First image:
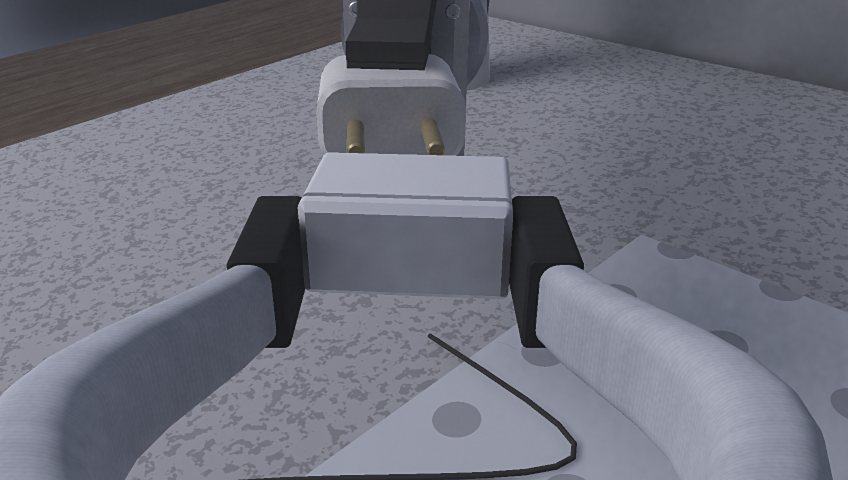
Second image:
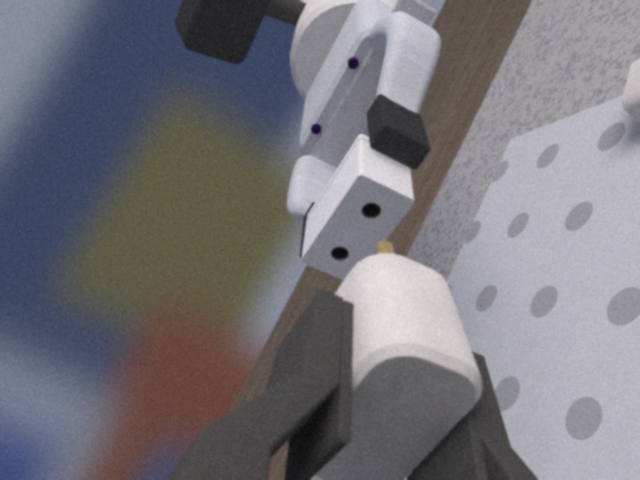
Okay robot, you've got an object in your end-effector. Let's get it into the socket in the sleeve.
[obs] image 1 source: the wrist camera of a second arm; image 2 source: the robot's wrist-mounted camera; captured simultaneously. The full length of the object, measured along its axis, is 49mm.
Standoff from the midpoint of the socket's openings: 24.8 mm
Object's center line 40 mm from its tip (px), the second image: (381, 391)
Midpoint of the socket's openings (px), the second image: (355, 232)
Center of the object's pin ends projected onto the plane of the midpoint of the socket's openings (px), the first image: (384, 194)
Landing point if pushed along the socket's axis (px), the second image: (364, 217)
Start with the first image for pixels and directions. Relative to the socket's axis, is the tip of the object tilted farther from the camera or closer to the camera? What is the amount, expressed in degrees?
Closer, 2 degrees
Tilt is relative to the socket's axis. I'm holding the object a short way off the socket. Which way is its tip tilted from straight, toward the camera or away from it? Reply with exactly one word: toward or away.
toward
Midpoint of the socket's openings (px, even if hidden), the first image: (415, 196)
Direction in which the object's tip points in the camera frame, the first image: [0.08, 0.45, -0.89]
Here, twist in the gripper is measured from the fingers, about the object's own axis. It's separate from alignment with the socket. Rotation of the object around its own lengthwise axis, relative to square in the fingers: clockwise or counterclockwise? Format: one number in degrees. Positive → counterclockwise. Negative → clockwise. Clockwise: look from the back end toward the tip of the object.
0
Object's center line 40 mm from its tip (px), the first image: (388, 102)
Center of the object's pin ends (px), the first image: (396, 151)
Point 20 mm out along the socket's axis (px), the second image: (354, 278)
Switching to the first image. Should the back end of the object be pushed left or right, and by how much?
Right, 8°
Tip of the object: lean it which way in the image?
Left
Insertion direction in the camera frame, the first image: [-0.07, 0.46, -0.89]
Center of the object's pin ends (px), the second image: (364, 274)
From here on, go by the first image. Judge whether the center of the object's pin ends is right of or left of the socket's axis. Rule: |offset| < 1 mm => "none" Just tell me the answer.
Left
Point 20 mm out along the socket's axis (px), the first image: (421, 161)
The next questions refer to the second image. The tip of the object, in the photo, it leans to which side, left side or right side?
left
